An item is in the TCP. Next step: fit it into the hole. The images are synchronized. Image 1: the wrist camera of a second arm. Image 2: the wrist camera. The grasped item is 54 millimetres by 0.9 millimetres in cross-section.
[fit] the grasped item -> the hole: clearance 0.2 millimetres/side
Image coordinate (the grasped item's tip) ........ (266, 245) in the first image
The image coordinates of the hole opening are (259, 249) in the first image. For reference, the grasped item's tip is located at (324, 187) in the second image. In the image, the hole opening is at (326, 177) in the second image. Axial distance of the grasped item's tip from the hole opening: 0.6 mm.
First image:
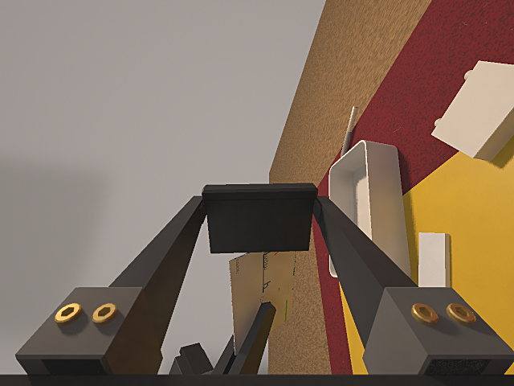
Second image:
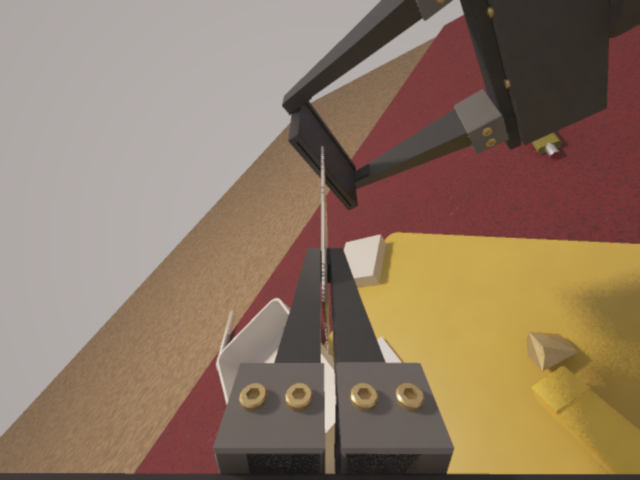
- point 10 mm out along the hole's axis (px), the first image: (259, 262)
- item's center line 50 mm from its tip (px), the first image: (265, 302)
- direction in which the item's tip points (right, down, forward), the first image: [0.00, -0.92, -0.39]
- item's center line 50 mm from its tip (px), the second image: (325, 257)
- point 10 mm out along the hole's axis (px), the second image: (327, 189)
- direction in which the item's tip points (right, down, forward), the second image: [0.00, -0.78, 0.63]
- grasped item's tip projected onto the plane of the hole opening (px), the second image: (324, 186)
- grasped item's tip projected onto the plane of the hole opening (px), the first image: (266, 244)

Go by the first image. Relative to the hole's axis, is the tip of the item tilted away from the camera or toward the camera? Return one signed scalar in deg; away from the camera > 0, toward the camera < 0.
0

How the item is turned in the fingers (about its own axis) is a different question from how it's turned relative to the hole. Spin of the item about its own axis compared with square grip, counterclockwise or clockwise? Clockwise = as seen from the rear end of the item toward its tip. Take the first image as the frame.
counterclockwise

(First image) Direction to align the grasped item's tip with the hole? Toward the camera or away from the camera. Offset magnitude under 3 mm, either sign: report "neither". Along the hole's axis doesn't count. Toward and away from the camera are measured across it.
toward

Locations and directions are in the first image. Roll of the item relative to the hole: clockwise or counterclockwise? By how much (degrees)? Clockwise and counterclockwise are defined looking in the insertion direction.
clockwise, 32°

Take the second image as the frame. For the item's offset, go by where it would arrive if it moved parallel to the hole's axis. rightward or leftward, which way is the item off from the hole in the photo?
leftward

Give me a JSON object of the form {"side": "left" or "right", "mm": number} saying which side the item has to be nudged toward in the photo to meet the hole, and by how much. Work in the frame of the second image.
{"side": "right", "mm": 1}

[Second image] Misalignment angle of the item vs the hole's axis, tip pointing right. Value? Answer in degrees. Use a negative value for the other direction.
0
